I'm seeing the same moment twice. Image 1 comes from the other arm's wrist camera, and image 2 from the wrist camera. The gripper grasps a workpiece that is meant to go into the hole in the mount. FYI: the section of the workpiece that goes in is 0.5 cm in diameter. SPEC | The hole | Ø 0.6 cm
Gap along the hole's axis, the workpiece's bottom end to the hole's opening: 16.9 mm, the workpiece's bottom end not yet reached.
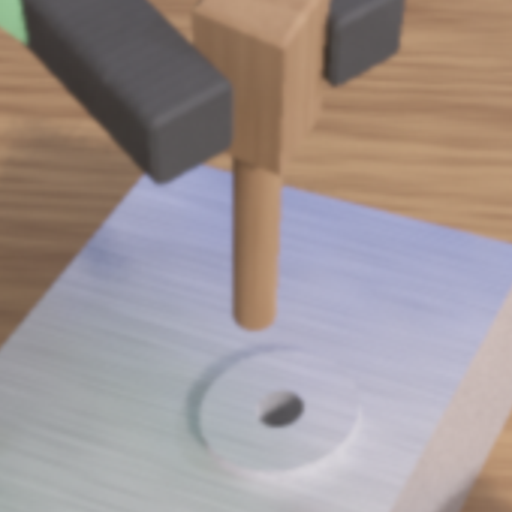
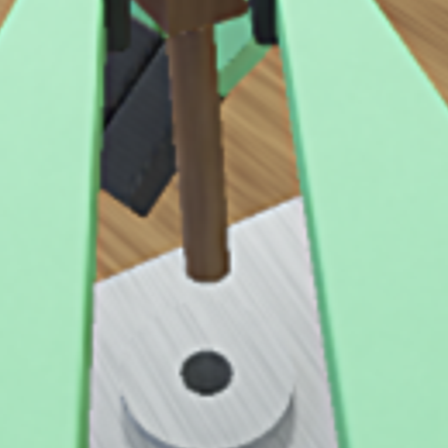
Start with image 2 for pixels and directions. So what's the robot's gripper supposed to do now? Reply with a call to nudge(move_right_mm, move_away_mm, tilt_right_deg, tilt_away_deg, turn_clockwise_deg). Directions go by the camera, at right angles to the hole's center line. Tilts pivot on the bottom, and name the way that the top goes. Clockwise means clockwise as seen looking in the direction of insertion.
nudge(-0.8, 0.1, 1, -14, 0)
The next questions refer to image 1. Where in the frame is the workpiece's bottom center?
(254, 315)
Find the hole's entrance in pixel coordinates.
(280, 408)
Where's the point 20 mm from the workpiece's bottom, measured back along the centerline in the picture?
(256, 204)
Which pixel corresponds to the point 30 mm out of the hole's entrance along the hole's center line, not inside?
(243, 225)
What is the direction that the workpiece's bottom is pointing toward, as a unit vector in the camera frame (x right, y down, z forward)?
[-0.16, 0.51, 0.84]
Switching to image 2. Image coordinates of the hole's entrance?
(206, 372)
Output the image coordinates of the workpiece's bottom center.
(208, 272)
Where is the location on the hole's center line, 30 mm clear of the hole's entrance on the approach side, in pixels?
(194, 186)
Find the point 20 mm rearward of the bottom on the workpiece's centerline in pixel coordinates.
(196, 108)
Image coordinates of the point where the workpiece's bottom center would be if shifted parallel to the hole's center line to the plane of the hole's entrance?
(214, 373)
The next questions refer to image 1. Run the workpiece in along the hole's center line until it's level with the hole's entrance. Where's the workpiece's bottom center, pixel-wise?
(274, 412)
